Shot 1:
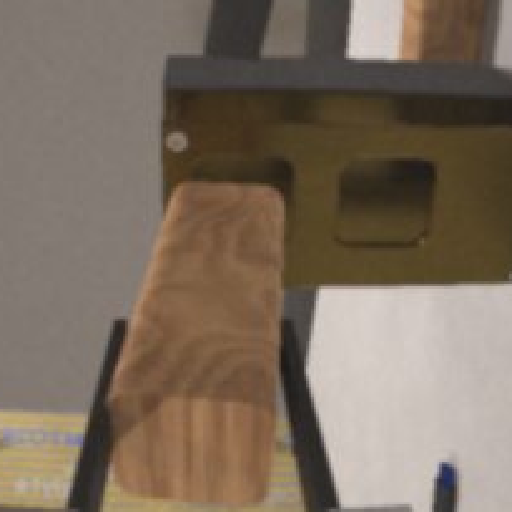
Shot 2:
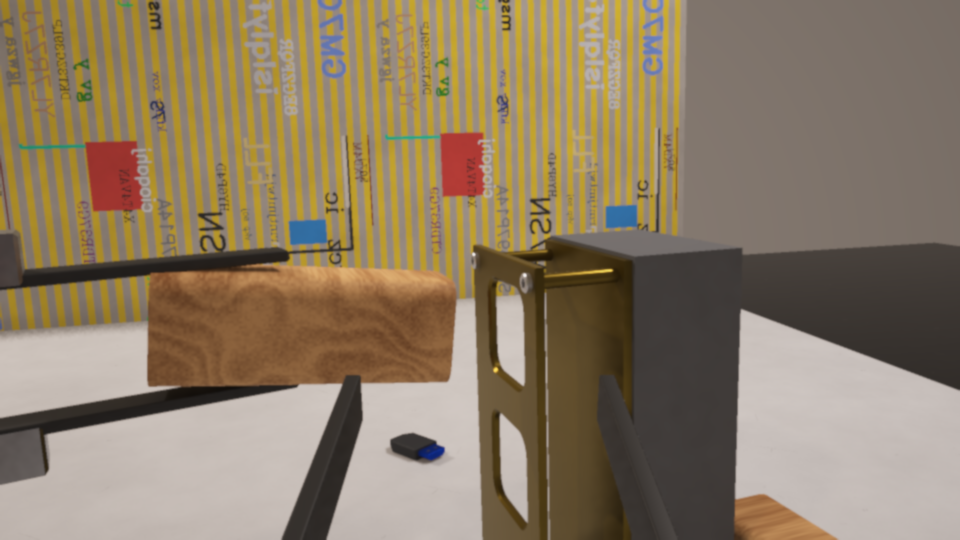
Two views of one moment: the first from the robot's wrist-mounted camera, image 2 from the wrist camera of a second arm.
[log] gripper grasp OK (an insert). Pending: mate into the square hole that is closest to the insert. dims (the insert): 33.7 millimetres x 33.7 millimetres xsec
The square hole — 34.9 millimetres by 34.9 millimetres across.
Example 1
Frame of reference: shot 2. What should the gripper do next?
Swing the insert's tail end 6.3° toward the bottom of the picture, pivoting on its tip. Shift the insert 5 mm toward the bottom of the picture and 5 mm away from the viewer. Then slide it straight in.

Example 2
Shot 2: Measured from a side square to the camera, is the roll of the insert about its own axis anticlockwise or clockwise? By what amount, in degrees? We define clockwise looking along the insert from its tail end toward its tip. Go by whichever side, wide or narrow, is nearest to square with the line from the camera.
Clockwise, 12.3°
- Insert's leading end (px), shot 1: (226, 232)
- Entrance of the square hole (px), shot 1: (242, 204)
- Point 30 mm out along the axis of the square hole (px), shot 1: (247, 251)
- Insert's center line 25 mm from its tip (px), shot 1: (219, 278)
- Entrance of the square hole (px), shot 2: (505, 332)
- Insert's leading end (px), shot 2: (440, 324)
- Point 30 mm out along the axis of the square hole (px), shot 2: (422, 341)
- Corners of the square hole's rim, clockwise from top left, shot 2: (487, 276), (521, 292), (523, 394), (490, 366)
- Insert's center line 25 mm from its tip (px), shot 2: (367, 323)
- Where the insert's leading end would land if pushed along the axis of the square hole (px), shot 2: (507, 317)
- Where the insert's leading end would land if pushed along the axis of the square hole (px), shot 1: (224, 195)

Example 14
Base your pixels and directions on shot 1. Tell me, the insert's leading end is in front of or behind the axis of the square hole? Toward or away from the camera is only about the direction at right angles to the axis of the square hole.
In front

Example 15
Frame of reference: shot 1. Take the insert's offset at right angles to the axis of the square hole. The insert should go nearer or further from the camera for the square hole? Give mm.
Further, 4 mm.
